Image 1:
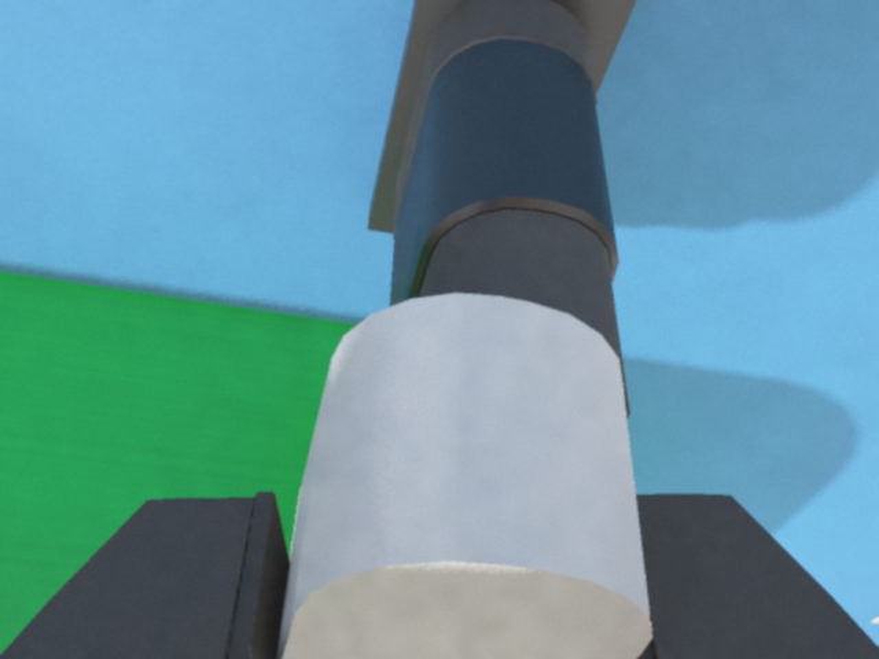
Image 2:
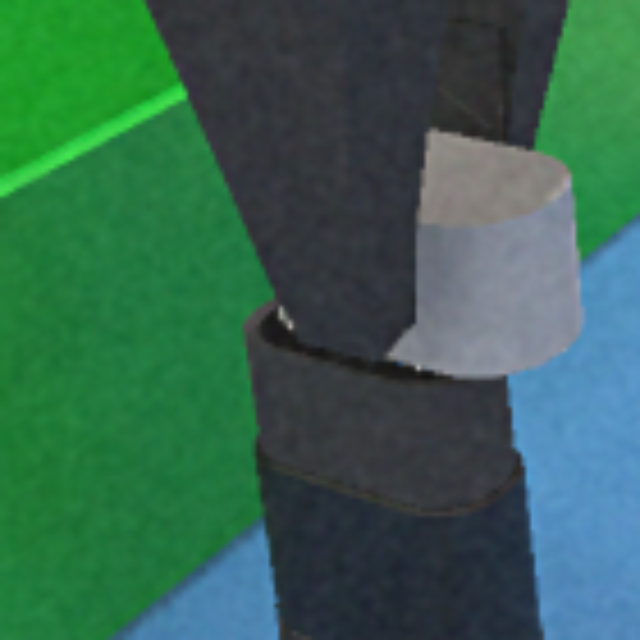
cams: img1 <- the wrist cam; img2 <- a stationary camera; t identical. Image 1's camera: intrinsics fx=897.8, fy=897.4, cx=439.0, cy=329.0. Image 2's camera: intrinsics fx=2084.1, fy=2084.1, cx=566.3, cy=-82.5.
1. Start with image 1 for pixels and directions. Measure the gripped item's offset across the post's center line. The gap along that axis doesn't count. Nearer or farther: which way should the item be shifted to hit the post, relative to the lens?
Farther

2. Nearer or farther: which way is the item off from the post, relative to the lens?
Nearer

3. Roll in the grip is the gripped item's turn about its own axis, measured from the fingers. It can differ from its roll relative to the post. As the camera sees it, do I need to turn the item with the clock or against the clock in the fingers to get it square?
against

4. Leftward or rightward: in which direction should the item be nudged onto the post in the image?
Rightward

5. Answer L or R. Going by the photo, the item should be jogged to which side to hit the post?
R
